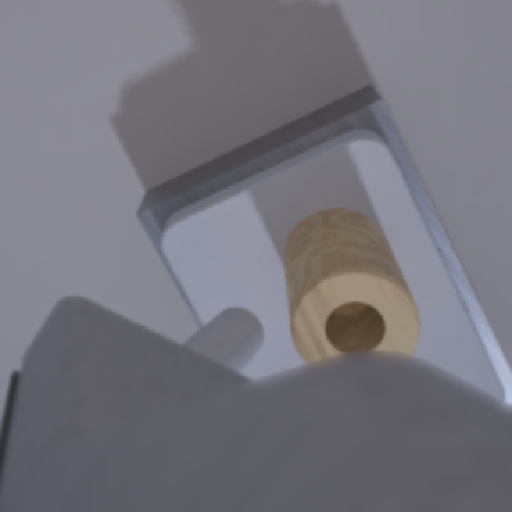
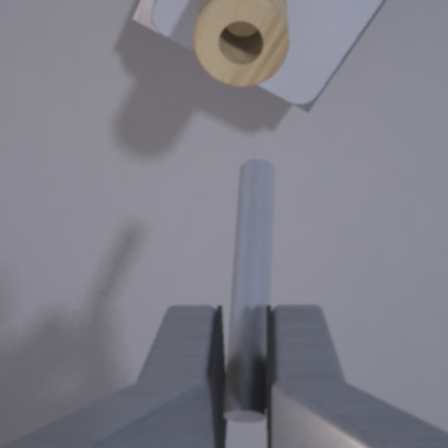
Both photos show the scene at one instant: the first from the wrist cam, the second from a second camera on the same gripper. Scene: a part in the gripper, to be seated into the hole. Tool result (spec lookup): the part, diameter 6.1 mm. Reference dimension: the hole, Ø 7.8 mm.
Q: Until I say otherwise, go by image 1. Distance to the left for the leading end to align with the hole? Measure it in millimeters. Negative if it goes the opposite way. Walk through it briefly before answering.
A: Leading end at x=237, y=333, hole at x=355, y=328
Gap along the axis ≈ 14.6 mm
Pushed straight in, it lands at x=239, y=280
Its miss has a component of 108.8 px to the left
Scale that way ≈ 7.72 px/mm
Offset = 108.8 / 7.72 = 14.1 mm
Answer: -14.1
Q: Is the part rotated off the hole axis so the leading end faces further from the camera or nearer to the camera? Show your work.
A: Leading end at x=237, y=333
10 mm back along its center line: x=212, y=358
If it were straight, that would be at x=236, y=379
The difference has a component of 20.4 px nearer to the camera
At about 8.69 px/mm, that's 20.4 / 8.69 = 2.3 mm
Its rear end leans asin(2.3 / 10) = 13° that way, so its leading end points further from the camera
Answer: further
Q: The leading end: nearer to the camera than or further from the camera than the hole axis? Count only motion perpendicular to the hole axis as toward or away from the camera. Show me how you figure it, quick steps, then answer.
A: Image 1: leading end at x=237, y=333, hole at x=355, y=328
Image 2: leading end at x=257, y=170, hole at x=240, y=43
Let g be the gap along the axis, d the offset away from image 1's camera, and s the offset to the right in image 1
s ≈ -14.1 mm
In image 1 it looks -2.1 mm out along the axis: 0.47 g + 0.87 d + 0.12 s = -2.1
In image 2 it looks 20.4 mm out along the axis: 0.41 g - 0.66 d - 0.63 s = 20.4
Solving: g = 14.6 mm, d = -8.4 mm
Answer: nearer
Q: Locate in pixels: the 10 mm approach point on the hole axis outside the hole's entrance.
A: x=365, y=368
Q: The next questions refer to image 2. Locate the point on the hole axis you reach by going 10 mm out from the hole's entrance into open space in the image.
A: x=239, y=70
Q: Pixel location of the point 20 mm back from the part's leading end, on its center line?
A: x=252, y=271
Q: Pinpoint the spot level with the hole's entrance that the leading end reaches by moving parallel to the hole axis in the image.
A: x=258, y=126
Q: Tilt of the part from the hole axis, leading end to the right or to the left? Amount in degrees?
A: 1° right
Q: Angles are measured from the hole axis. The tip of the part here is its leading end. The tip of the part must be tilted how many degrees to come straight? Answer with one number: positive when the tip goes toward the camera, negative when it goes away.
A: -19°
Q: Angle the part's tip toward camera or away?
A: away
